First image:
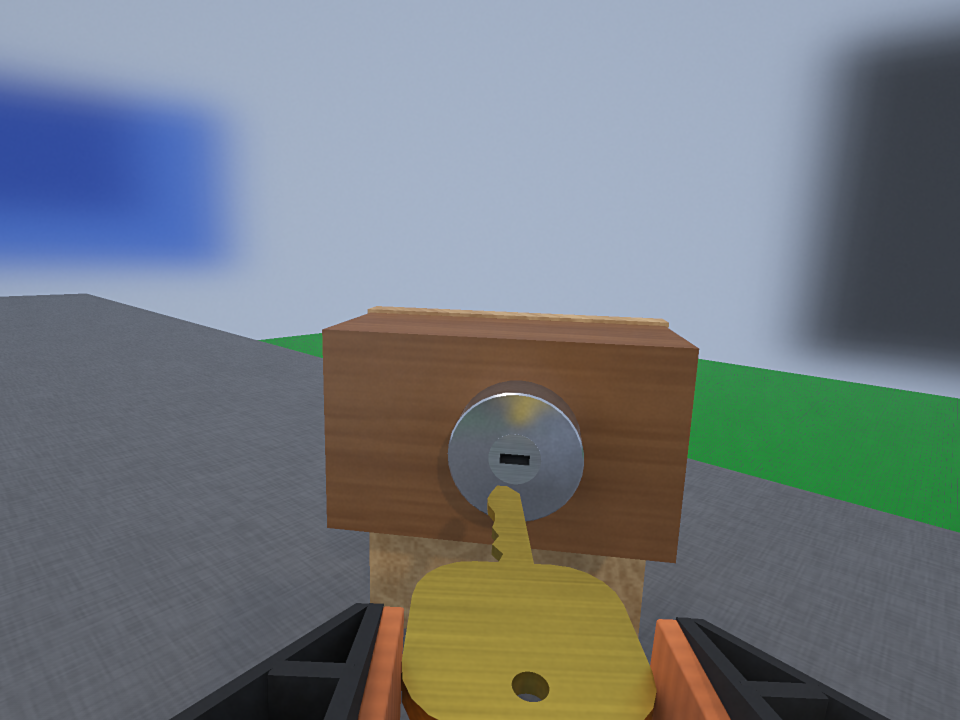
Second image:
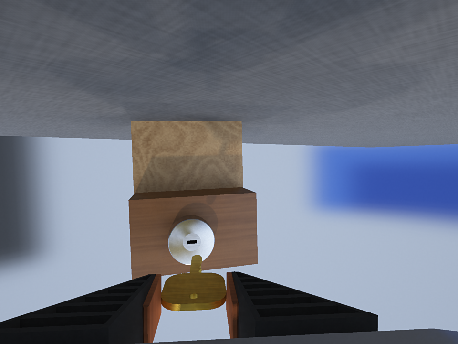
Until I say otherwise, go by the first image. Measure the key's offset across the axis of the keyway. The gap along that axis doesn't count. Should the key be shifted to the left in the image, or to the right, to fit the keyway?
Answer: It should be shifted to the right.
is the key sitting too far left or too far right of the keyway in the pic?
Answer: too far left
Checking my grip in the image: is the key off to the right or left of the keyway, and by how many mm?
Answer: Left, 1.5 mm
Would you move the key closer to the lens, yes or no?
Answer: No
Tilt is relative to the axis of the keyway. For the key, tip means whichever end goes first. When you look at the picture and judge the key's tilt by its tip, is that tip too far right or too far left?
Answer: The tip is too far left.
